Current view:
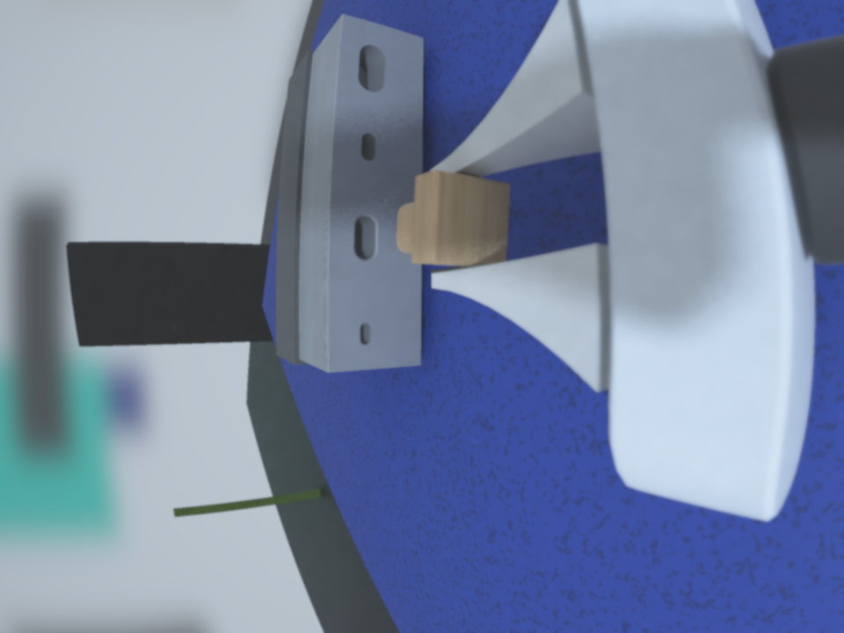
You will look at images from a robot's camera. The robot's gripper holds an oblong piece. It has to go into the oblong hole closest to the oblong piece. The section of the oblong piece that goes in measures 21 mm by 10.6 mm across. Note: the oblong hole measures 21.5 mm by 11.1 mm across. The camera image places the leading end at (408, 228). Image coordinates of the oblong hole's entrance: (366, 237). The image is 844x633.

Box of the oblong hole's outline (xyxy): [355, 216, 376, 259]
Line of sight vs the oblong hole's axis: 26°
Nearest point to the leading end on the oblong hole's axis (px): (401, 227)
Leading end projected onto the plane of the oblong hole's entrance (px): (371, 238)

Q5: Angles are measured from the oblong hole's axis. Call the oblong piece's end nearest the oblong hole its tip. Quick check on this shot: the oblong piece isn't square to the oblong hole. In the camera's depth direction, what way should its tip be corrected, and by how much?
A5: Toward the camera, 6°

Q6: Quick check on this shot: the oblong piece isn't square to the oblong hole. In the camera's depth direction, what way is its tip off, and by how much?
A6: Away from the camera, 6°

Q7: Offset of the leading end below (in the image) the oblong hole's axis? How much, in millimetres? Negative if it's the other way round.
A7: 1

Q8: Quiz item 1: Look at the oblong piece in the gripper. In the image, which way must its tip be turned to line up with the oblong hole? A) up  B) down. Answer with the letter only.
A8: B

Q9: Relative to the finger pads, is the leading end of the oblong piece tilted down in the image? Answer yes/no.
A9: No

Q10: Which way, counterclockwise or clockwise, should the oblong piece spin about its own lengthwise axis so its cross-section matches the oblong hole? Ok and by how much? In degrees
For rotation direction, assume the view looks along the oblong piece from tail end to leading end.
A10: 0°

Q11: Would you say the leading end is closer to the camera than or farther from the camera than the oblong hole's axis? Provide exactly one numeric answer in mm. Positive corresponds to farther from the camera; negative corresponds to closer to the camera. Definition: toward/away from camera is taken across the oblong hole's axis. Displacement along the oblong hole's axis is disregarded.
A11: 3

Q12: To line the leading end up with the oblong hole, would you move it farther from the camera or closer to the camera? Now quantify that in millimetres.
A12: Closer, 3 mm
